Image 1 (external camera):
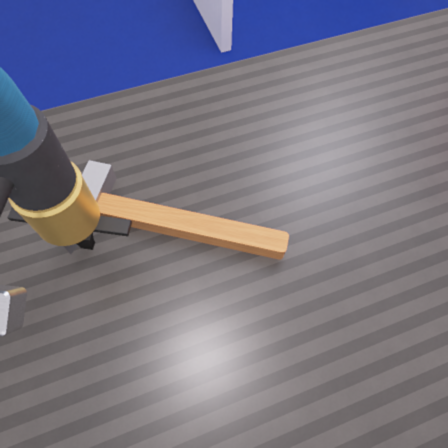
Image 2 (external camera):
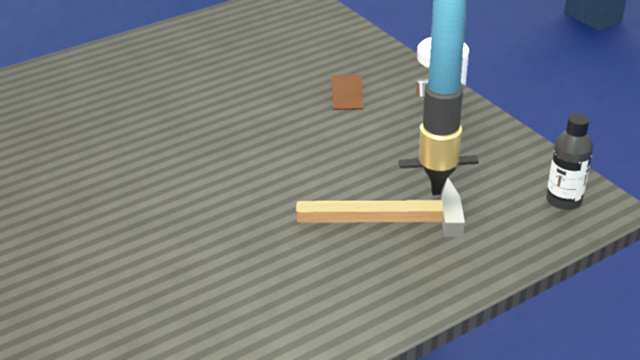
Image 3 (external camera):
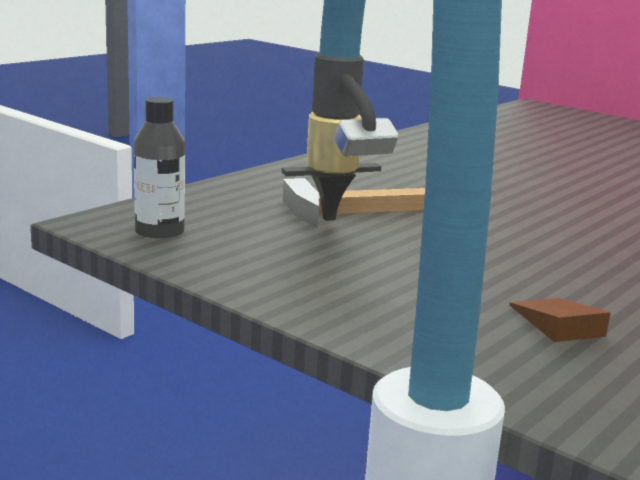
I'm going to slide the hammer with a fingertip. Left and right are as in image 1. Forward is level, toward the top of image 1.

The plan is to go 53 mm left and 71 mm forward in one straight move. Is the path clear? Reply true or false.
false
